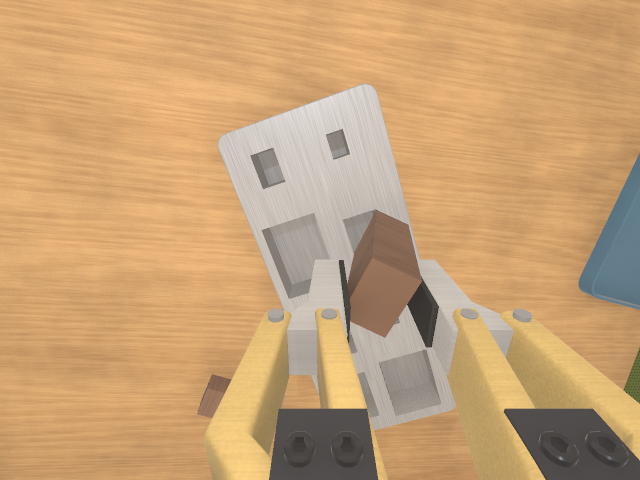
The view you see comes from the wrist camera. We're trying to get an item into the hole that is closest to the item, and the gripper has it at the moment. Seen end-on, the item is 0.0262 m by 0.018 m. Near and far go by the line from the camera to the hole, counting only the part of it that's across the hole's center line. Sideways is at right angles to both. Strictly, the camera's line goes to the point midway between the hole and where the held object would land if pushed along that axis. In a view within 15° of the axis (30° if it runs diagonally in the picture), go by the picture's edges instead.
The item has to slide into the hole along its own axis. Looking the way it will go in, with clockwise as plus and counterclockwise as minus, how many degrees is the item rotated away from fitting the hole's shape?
+42°
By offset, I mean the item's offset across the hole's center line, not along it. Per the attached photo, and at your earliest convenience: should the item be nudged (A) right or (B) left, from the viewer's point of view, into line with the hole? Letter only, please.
B
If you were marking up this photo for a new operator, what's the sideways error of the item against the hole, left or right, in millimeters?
Right, 6 mm
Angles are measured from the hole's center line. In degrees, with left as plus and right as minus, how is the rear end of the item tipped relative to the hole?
+11°
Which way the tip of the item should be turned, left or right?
It should be turned to the left.
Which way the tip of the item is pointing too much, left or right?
It points too much to the right.
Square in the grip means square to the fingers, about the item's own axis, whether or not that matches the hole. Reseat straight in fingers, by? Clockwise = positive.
-23°
